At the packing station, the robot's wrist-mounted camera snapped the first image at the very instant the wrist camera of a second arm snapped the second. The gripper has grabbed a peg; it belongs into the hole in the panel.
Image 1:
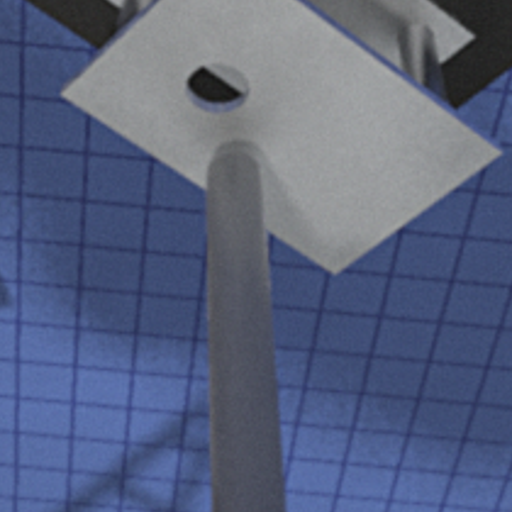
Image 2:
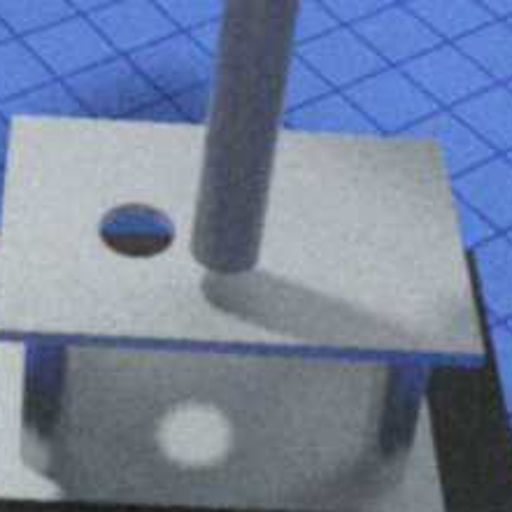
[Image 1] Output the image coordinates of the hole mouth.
(217, 88)

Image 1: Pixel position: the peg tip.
(233, 174)

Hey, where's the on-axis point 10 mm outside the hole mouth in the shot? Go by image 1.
(213, 149)

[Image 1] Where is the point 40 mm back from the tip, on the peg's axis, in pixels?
(248, 492)

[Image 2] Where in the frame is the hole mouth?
(137, 230)

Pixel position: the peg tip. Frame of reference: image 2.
(225, 250)

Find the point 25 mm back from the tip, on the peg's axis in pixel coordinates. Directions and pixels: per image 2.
(258, 21)

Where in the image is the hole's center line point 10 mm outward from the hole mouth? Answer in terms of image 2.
(144, 149)

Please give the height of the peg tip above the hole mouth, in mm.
3.8 mm

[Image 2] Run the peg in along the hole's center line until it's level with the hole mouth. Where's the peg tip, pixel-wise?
(221, 280)

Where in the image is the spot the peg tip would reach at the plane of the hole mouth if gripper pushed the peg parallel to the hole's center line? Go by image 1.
(234, 151)

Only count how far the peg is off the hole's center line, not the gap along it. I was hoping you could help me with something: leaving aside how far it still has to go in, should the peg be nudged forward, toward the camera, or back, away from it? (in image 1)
forward

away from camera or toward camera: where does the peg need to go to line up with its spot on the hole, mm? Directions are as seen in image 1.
toward camera, 9.5 mm

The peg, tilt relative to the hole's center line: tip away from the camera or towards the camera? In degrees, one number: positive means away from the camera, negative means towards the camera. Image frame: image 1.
2

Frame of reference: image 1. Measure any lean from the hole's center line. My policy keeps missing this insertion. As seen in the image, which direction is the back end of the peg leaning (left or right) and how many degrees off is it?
Right, 3 degrees

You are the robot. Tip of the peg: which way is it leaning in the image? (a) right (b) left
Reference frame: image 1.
b
